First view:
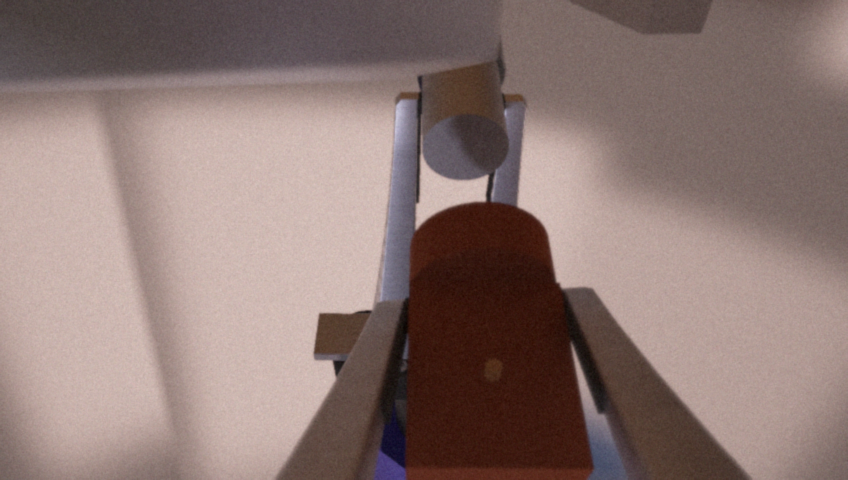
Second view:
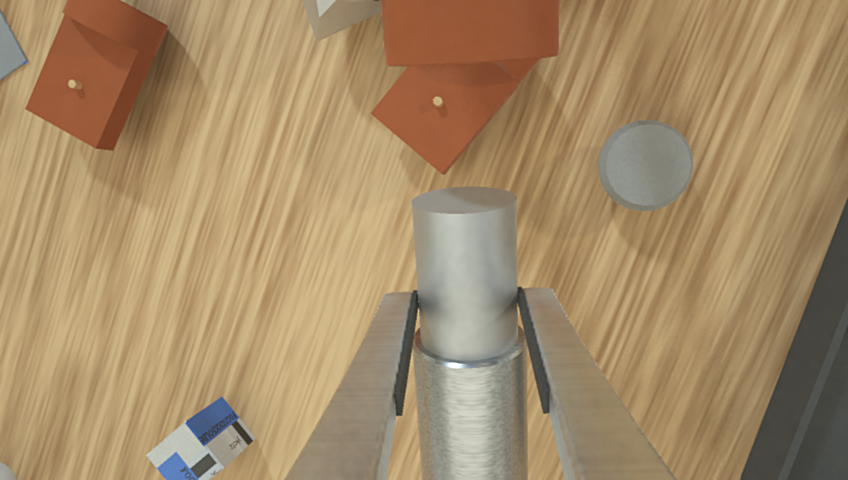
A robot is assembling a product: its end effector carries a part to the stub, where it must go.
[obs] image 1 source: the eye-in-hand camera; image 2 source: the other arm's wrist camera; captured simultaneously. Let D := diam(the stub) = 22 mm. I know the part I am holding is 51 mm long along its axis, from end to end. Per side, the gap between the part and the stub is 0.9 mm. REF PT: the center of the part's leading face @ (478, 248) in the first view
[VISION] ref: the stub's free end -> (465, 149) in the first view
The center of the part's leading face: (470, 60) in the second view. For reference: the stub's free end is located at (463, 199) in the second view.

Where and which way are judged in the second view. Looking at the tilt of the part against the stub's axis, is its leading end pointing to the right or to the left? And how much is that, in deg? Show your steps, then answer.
Leading end at (470, 60)
10 mm back along its center line: (469, 2)
If it were straight, that would be at (469, 2)
The difference has a component of 0.0 px to the left
At about 5.59 px/mm, that's 0.0 / 5.59 = 0.0 mm
Its tail end leans asin(0.0 / 10) = 0° that way
So: 0°
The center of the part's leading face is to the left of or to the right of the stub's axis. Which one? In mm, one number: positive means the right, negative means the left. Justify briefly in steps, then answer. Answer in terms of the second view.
Leading end at (470, 60), stub at (463, 199)
Gap along the axis ≈ 27.8 mm
Pushed straight on, it lands at (475, 205)
Its miss has a component of 11.5 px to the right
Scale that way ≈ 4.9 px/mm
Offset = 11.5 / 4.9 = 2.3 mm
So: +2.3
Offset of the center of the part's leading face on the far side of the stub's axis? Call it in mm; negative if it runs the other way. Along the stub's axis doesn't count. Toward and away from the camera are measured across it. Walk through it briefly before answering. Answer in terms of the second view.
The second view: leading end at (470, 60), stub at (463, 199)
The first view: leading end at (478, 248), stub at (465, 149)
Let g be the gap along the axis, d the offset away from the second view's camera, and s the offset to the right in the second view
s ≈ 2.3 mm
In the second view it looks 25.5 mm out along the axis: 0.97 g + 0.26 d = 25.5
In the first view it looks 22.6 mm out along the axis: 0.66 g - 0.75 d + 0.1 s = 22.6
Solving: g = 27.7 mm, d = -5.4 mm
So: -5.4
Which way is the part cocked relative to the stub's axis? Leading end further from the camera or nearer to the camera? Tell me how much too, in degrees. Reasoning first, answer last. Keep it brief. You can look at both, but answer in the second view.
If it were straight, the part would be seen about 88° from end-on
It's seen about 88° from end-on
Its tail end leans 88 - 88 = 0°
So: 0°
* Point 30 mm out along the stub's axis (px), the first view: (471, 240)
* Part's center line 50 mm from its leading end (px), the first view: (496, 470)
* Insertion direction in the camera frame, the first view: [0.00, -0.76, 0.64]
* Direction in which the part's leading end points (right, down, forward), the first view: [0.00, -0.76, 0.64]
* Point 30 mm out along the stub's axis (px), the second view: (458, 48)
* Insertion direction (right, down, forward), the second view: [0.06, 0.95, 0.32]
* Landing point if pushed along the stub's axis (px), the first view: (472, 165)
